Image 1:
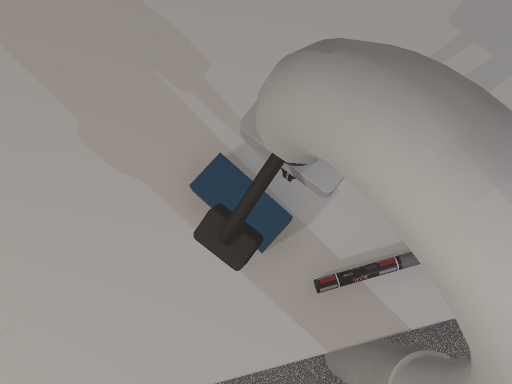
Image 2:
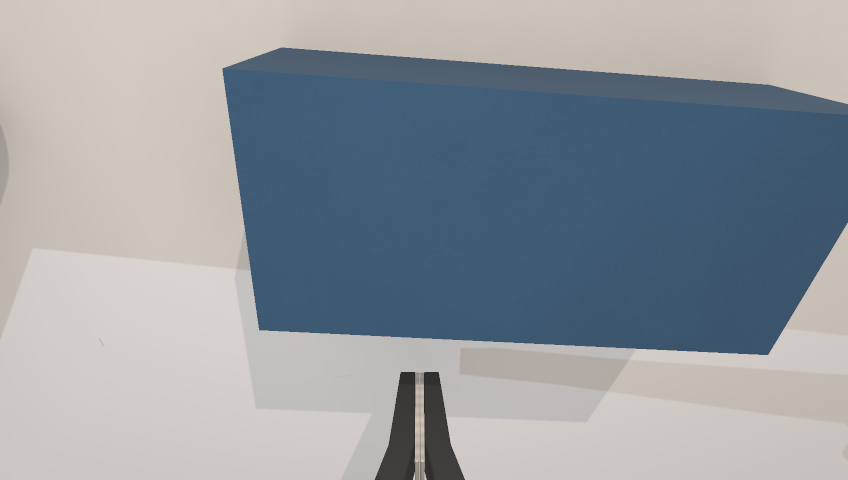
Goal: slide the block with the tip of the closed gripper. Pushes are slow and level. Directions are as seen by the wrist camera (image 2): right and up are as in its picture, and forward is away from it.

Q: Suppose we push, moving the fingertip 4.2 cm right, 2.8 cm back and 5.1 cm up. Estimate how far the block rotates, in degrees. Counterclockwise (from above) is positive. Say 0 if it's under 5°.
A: 23
